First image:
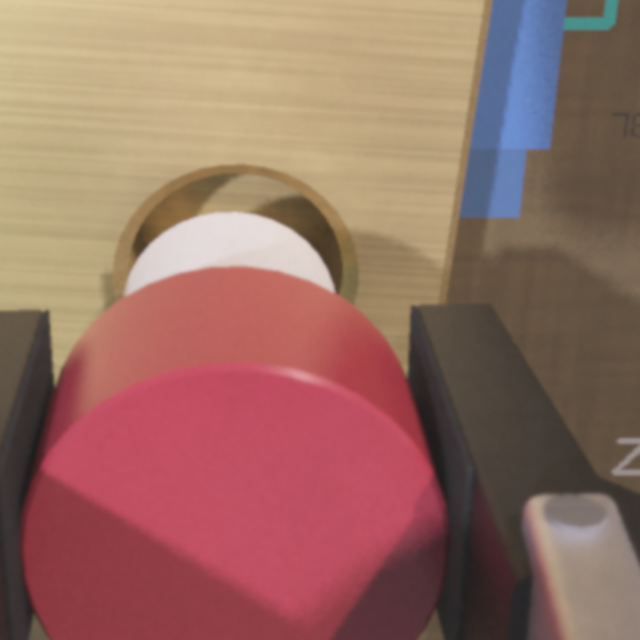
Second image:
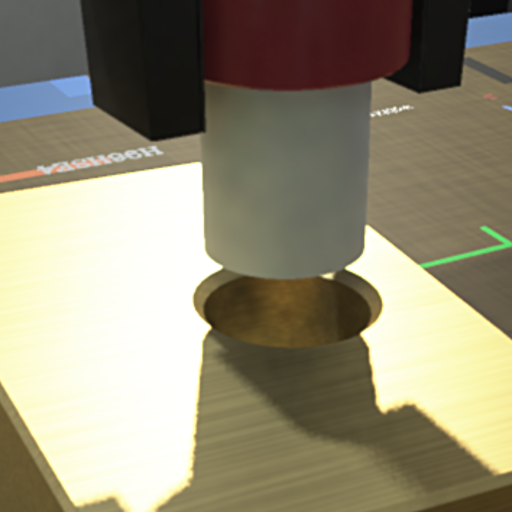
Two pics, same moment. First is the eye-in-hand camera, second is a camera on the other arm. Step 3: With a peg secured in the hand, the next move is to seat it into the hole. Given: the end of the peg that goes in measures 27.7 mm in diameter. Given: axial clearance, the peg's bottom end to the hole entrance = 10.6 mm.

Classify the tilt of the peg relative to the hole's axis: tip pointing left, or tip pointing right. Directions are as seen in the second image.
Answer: Right

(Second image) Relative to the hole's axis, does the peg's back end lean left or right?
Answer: Left

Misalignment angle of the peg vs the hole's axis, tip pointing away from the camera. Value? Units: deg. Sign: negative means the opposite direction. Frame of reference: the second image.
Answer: -2

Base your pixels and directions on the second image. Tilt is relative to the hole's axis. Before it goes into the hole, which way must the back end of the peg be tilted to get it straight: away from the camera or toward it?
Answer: The back end must be tilted 2° toward the camera.

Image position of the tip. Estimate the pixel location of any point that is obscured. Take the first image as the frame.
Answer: (229, 313)

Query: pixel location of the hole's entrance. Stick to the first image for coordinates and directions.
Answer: (235, 279)

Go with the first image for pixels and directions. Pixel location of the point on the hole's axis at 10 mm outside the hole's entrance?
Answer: (236, 312)

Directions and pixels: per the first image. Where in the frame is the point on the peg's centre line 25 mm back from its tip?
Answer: (231, 402)

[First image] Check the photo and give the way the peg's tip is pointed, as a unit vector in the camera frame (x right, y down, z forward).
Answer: [-0.01, -0.38, 0.92]

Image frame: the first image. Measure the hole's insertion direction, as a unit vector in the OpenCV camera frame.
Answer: [-0.01, -0.43, 0.90]

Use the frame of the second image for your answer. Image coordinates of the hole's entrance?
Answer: (287, 299)

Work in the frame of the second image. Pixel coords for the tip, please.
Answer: (284, 245)

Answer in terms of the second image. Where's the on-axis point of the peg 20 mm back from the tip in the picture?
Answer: (284, 131)

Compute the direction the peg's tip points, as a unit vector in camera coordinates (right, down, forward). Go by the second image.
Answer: [0.00, 0.86, 0.51]

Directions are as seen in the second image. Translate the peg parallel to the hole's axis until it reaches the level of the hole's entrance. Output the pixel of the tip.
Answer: (282, 300)

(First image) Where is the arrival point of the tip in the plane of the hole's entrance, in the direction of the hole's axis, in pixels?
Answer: (228, 278)

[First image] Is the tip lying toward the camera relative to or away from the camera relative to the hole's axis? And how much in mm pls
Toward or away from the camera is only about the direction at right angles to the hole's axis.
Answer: 0.2 mm toward

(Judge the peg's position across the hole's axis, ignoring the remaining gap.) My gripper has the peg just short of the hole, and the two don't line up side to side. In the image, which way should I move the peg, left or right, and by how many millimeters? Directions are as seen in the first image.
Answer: Right, 1.0 mm

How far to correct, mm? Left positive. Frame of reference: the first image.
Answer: -1.0 mm
